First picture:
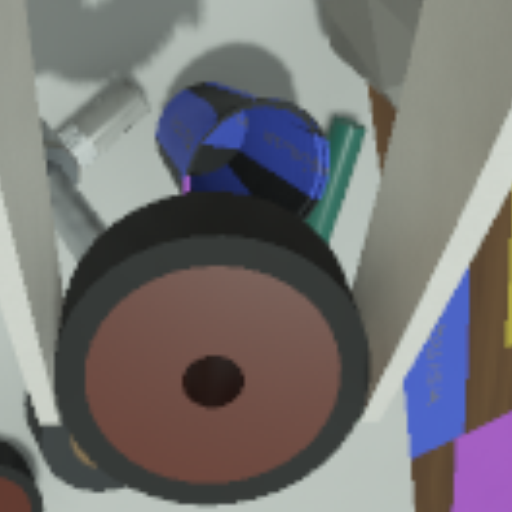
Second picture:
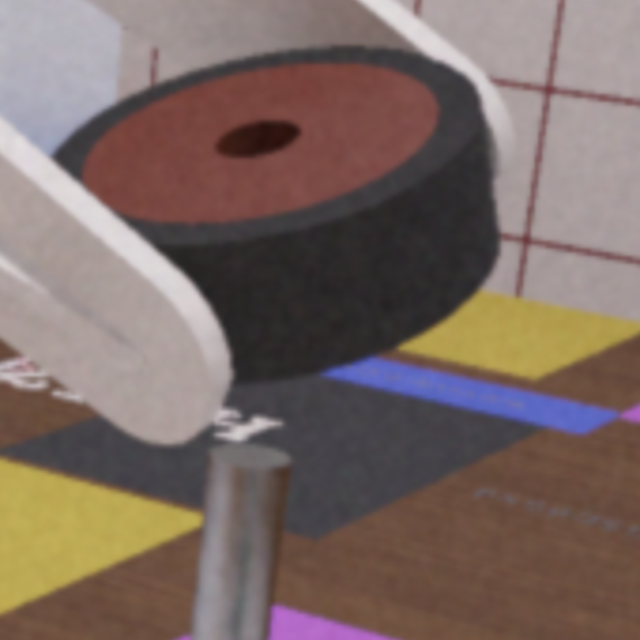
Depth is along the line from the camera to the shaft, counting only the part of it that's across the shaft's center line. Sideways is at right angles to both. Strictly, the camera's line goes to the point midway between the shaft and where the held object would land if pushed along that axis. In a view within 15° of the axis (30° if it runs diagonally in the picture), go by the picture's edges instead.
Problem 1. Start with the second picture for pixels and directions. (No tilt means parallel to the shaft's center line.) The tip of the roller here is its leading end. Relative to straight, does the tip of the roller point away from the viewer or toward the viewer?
away
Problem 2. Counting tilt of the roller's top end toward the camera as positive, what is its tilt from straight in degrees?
16°
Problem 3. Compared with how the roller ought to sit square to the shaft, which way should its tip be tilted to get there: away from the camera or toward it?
Toward it
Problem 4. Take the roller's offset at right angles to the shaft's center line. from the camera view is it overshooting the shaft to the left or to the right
to the right
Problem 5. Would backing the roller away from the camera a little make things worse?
Yes
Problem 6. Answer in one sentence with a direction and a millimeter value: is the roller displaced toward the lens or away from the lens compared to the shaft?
It is displaced 7.0 mm away from the lens.
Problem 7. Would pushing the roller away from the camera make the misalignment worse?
Yes
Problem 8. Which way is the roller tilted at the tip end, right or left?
Right
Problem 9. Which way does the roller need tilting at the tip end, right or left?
Left
